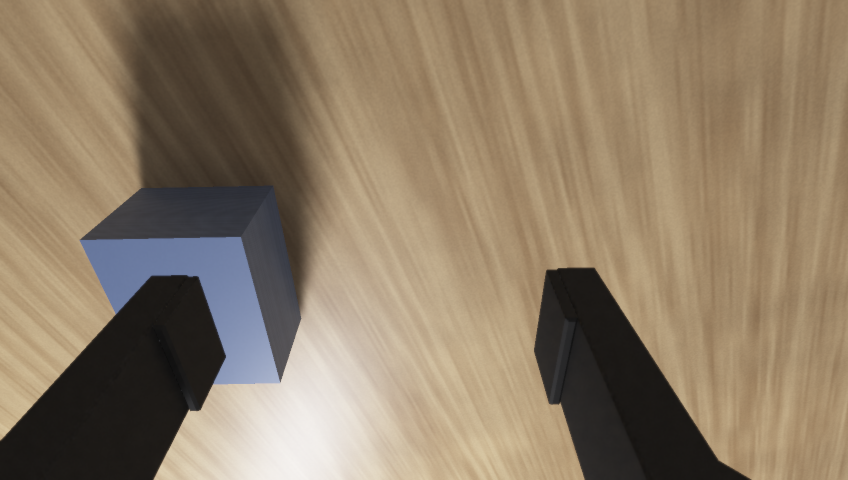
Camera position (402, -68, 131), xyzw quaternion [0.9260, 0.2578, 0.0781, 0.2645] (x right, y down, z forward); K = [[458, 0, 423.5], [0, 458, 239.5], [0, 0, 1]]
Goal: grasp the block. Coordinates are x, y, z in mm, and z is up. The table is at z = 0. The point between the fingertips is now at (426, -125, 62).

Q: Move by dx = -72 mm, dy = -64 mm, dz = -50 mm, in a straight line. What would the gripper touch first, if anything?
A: The block

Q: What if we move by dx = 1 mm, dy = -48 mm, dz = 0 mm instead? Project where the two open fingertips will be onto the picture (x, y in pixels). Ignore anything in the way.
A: (156, 444) and (419, 439)

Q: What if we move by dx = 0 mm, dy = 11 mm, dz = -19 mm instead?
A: (261, 229) and (550, 223)
